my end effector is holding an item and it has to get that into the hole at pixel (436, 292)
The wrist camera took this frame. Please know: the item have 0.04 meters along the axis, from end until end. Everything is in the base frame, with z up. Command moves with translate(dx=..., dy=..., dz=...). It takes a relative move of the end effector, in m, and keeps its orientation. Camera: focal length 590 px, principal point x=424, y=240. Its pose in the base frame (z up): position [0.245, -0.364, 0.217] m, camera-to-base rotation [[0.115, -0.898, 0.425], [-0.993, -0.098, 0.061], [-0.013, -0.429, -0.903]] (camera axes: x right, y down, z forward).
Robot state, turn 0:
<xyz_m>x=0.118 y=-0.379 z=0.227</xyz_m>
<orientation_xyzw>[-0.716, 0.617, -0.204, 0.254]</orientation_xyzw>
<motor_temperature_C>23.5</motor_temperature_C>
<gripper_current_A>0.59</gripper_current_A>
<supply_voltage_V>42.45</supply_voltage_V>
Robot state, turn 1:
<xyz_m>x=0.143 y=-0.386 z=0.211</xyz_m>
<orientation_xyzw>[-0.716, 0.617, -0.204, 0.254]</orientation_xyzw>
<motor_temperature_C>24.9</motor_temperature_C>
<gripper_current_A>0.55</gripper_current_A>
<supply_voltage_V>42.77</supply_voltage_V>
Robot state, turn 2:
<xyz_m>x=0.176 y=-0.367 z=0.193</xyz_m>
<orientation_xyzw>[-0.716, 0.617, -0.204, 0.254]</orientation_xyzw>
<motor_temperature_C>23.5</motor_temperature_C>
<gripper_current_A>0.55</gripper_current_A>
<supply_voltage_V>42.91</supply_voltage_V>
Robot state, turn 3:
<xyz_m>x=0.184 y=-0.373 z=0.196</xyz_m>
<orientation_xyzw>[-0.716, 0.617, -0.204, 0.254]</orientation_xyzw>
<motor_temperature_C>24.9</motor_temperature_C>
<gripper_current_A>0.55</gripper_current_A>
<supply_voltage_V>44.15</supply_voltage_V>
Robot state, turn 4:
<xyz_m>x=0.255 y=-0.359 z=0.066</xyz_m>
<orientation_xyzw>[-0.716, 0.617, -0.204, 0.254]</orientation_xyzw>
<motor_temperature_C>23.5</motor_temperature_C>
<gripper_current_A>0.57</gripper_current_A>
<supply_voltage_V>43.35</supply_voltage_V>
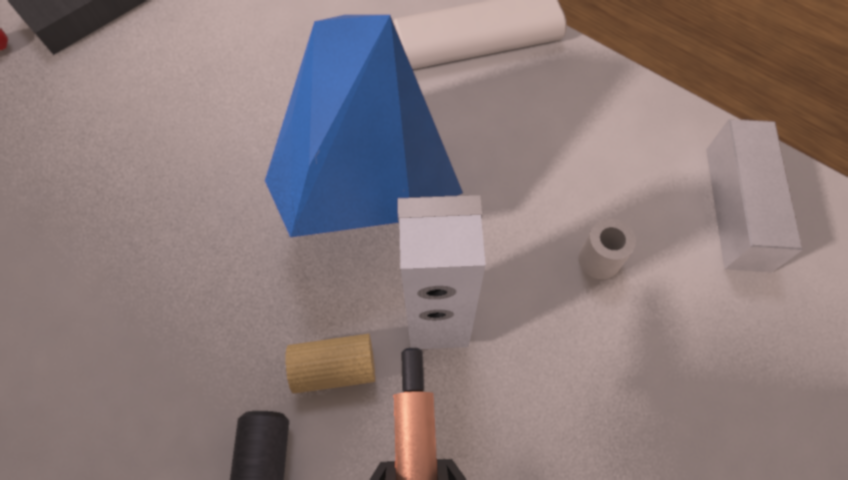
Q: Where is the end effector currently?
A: x=0.255 y=-0.359 z=0.066
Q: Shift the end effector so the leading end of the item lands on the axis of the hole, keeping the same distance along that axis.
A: translate(dx=0.001, dy=-0.007, dz=-0.006)
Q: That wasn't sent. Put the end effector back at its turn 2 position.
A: translate(dx=-0.079, dy=-0.008, dz=0.127)
